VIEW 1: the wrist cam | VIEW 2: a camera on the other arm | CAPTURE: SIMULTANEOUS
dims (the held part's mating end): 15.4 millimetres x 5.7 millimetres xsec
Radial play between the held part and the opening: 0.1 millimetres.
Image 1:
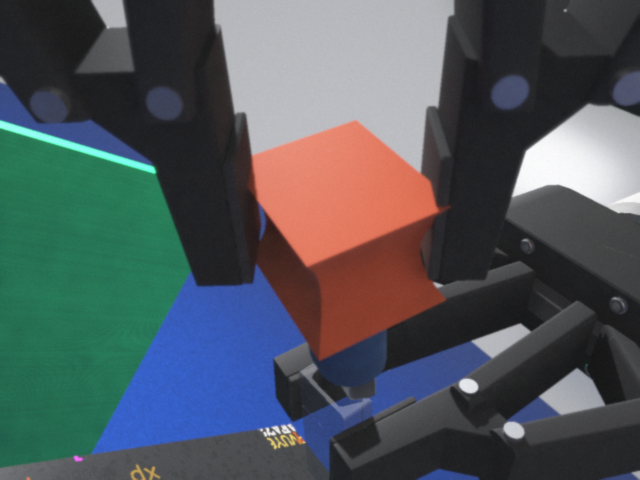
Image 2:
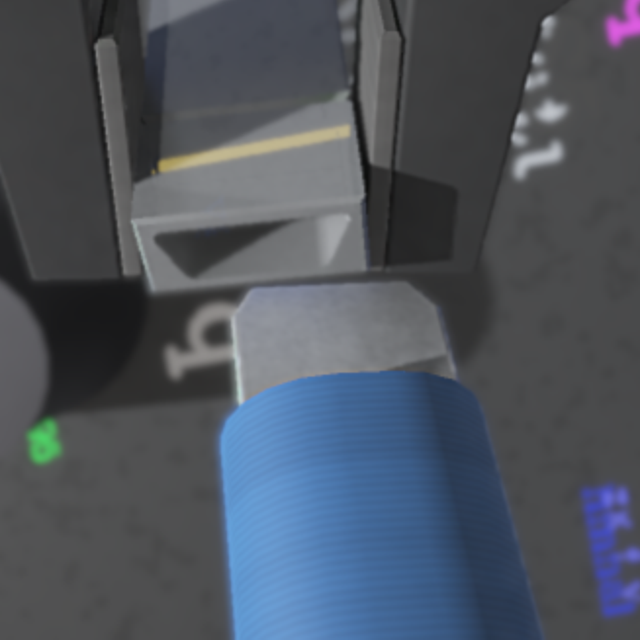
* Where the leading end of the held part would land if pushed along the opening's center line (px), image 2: (322, 239)
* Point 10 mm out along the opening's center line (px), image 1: (333, 358)
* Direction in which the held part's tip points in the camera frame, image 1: [0.07, 0.74, 0.66]

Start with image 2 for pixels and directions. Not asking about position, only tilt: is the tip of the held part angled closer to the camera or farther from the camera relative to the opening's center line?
Closer

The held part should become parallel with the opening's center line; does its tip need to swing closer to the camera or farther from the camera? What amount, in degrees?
Farther, 5°

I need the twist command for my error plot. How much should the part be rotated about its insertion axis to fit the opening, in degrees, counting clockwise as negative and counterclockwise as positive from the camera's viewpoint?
9°

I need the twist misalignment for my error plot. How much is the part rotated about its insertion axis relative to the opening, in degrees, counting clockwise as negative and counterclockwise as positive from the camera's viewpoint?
-9°
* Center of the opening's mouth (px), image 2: (253, 249)
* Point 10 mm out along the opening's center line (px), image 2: (256, 346)
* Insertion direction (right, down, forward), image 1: [0.04, 0.81, 0.59]
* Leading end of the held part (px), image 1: (349, 381)
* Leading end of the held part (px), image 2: (328, 302)
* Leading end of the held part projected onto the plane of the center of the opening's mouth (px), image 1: (349, 399)
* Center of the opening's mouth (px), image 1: (334, 385)

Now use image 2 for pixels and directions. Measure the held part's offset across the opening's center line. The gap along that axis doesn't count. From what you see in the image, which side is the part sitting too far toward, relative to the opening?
The right
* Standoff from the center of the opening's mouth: 6.7 mm

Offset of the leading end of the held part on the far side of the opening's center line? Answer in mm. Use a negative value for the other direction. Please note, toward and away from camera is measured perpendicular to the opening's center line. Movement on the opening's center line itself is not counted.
-0.7
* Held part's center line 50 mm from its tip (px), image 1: (337, 216)
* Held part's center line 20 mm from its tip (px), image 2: (372, 556)
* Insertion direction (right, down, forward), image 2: [0.01, -0.67, 0.74]
